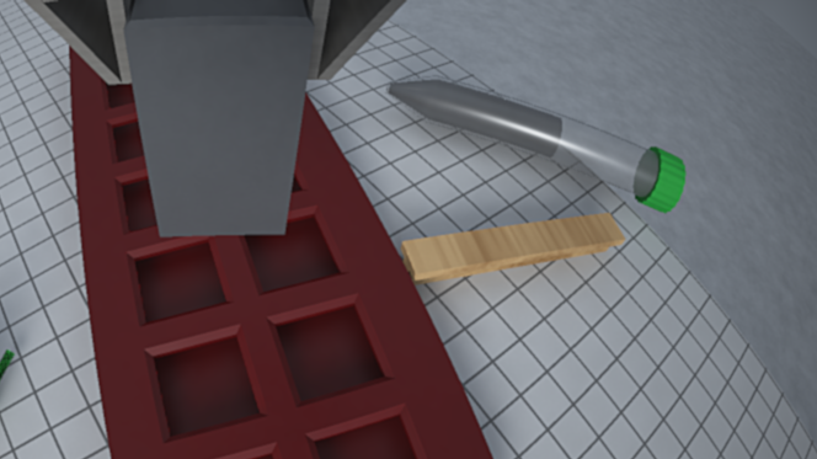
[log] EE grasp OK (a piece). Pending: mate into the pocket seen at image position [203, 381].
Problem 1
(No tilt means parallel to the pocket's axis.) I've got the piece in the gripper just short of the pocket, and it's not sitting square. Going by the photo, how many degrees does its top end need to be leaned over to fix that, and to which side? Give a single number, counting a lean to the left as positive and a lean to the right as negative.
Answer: 4°

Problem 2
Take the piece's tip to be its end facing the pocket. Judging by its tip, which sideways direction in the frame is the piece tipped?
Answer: Left

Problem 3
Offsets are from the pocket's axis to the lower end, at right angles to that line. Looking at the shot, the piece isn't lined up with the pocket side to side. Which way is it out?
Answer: Right

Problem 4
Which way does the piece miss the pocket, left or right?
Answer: right

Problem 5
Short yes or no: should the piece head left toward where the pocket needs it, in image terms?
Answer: Yes

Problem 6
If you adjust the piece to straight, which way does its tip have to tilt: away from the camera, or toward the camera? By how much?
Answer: Toward the camera, 4 degrees

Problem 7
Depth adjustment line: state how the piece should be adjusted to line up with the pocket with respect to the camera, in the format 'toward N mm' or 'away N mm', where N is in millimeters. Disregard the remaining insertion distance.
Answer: toward 13.7 mm

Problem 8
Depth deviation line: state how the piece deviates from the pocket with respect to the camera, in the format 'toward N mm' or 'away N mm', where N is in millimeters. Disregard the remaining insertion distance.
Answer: away 13.7 mm

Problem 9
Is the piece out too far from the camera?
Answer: Yes

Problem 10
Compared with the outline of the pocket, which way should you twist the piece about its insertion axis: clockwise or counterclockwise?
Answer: Twist it counterclockwise.

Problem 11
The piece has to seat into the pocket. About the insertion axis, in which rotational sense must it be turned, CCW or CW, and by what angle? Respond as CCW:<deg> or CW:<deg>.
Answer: CCW:13
